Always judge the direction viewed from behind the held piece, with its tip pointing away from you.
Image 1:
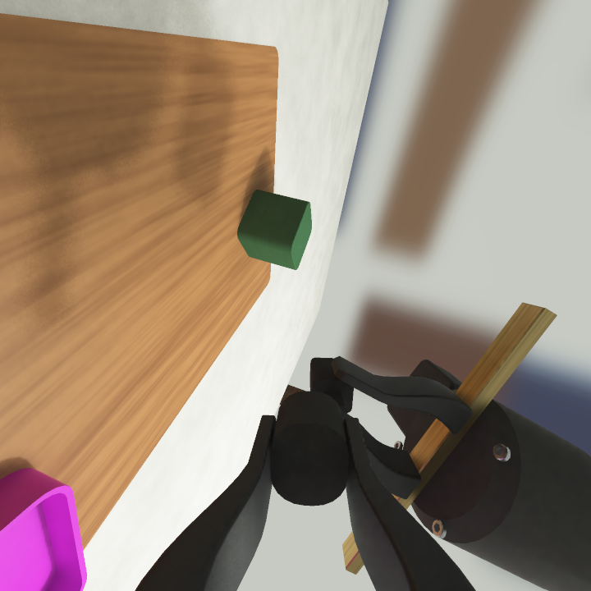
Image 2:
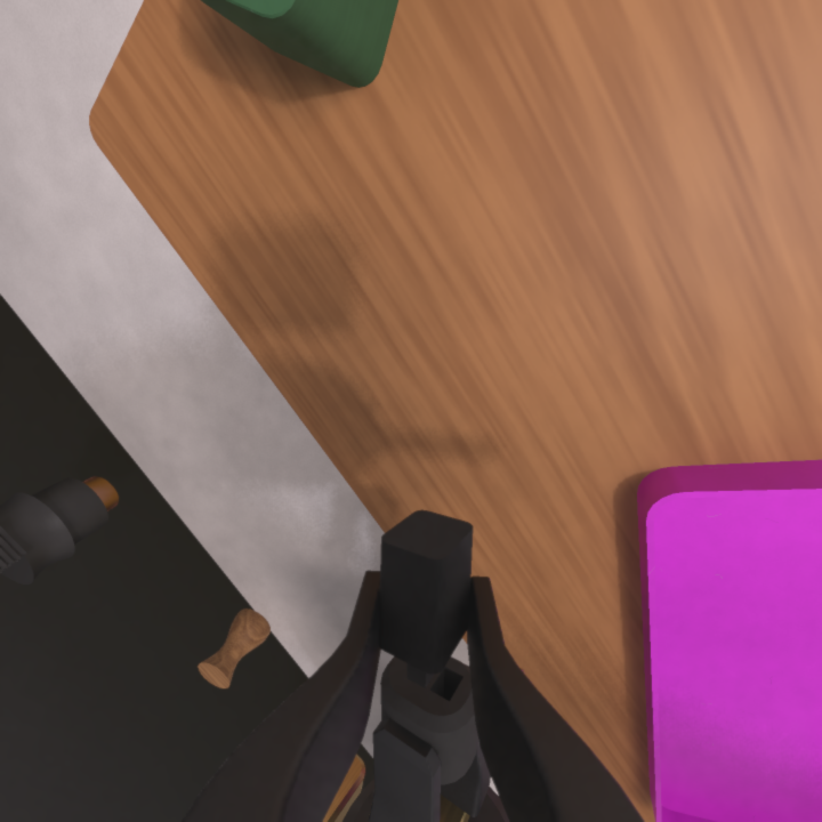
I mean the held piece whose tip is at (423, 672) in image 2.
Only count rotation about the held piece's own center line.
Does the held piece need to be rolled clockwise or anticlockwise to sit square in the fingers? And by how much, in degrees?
28° anticlockwise
